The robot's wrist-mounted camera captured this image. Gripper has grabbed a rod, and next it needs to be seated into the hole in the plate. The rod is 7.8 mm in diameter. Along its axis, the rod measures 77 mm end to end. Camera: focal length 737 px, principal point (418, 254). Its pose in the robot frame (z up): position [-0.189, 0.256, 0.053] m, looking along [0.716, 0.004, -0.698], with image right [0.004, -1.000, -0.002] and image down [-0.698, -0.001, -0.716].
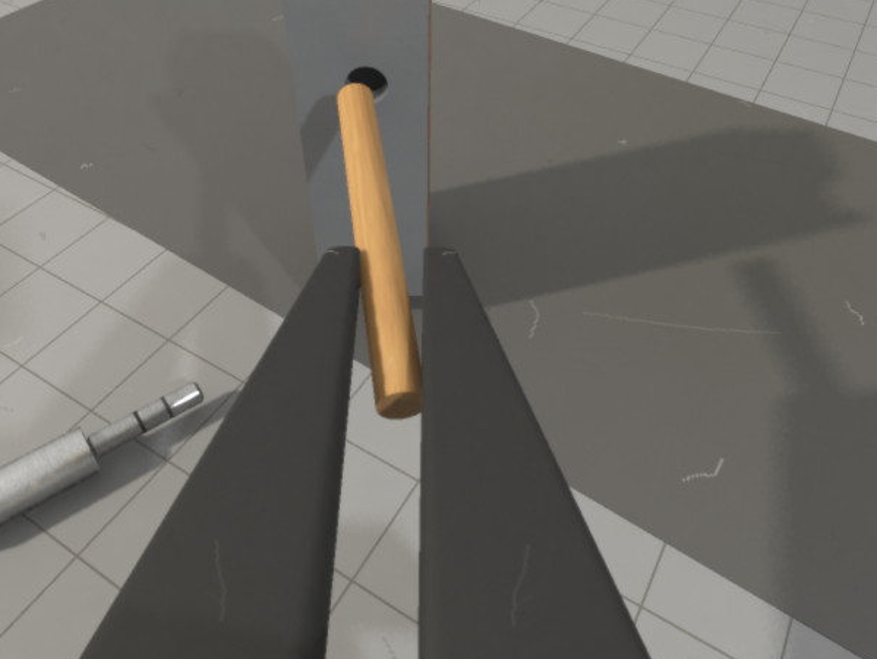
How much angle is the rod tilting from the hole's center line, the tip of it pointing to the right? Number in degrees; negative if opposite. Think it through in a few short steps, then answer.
Tip at (355, 98)
50 mm back along its center line: (381, 270)
If it were straight, that would be at (333, 260)
The difference has a component of 49.3 px to the right
At about 5.88 px/mm, that's 49.3 / 5.88 = 8.4 mm
Its rear end leans asin(8.4 / 50) = 10° that way, so its tip points to the left
Answer: -10

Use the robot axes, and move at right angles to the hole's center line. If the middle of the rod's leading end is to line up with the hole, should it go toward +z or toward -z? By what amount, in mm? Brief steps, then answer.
Move to the right ≈ 2.1 mm, along [-0.01, -0.99, -0.17]
Move away from the viewer ≈ 2.3 mm, along [0.00, 0.17, -0.99]
z: 2.1 × -0.17 + 2.3 × -0.99 = -2.6 mm
Answer: 2.6 mm -z

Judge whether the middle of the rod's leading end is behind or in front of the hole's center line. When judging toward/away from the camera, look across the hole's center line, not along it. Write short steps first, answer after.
Tip at (355, 98), hole at (366, 85)
Gap along the axis ≈ 9.5 mm
Pushed straight in, it lands at (358, 75)
Its miss has a component of 9.0 px toward the viewer
Scale that way ≈ 3.84 px/mm
Offset = 9.0 / 3.84 = 2.3 mm
Answer: In front

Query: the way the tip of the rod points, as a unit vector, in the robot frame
[0.99, 0.15, 0.06]

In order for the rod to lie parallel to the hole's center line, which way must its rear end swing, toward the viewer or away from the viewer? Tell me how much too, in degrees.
2 degrees toward

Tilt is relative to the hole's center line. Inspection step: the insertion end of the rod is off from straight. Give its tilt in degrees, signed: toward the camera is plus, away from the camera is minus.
2°

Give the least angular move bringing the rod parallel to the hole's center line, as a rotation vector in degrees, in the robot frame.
[0, 3, -9]

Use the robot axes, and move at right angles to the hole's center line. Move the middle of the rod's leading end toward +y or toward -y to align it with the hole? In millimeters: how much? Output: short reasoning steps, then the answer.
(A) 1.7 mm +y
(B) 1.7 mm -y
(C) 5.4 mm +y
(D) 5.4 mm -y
Move to the right ≈ 2.1 mm, along [-0.01, -0.99, -0.17]
Move away from the viewer ≈ 2.3 mm, along [0.00, 0.17, -0.99]
y: 2.1 × -0.99 + 2.3 × 0.17 = -1.7 mm
Answer: B
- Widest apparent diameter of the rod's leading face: 36 px
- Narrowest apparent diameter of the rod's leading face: 29 px
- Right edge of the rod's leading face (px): (372, 99)
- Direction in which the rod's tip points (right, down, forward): [-0.15, -0.73, 0.67]
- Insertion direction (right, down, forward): [0.01, -0.70, 0.72]
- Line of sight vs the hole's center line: 32 degrees
